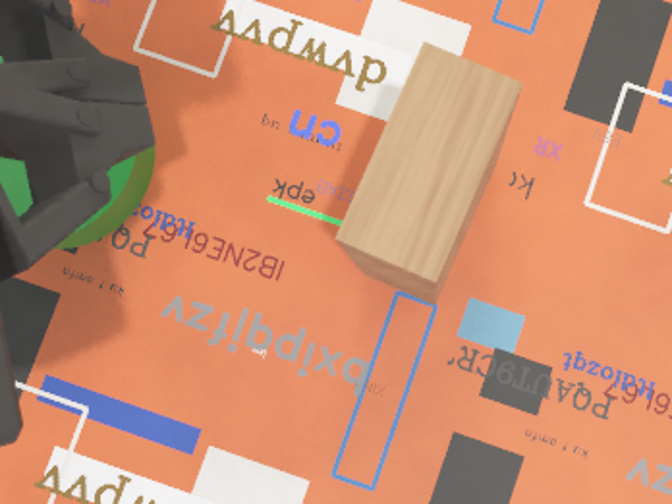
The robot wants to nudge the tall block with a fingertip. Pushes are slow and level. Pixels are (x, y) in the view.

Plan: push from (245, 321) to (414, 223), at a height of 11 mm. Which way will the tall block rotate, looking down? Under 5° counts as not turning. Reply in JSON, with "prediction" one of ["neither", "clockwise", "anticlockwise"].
{"prediction": "anticlockwise"}
